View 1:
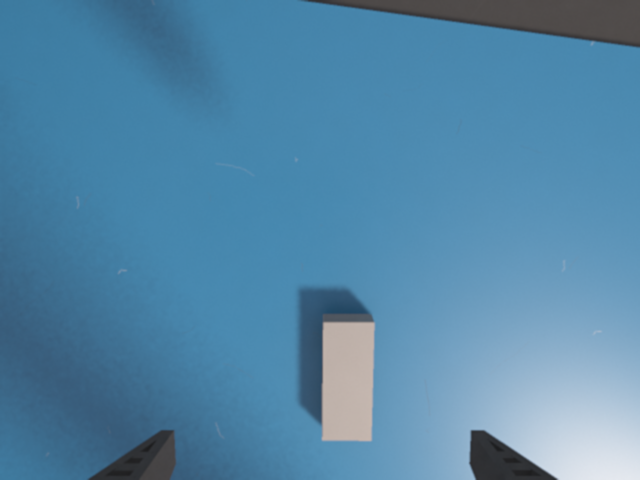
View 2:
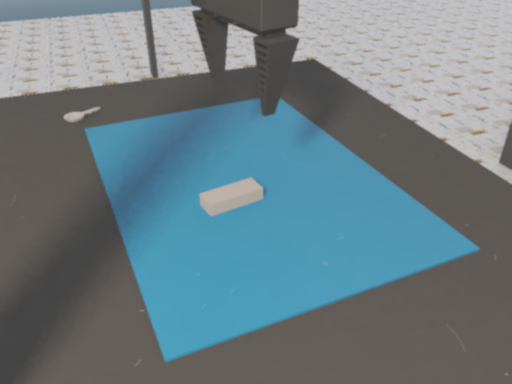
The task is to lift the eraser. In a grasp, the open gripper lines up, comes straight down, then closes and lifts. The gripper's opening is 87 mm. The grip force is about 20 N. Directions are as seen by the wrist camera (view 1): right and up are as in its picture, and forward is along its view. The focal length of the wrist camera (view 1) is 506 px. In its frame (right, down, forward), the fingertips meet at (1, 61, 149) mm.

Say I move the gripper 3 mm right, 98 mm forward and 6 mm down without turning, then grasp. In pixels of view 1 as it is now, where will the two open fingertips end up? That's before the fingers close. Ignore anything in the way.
(239, 376) and (417, 376)

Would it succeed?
Yes

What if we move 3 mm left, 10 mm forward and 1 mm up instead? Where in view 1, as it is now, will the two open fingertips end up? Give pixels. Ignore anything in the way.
(173, 430) and (450, 429)
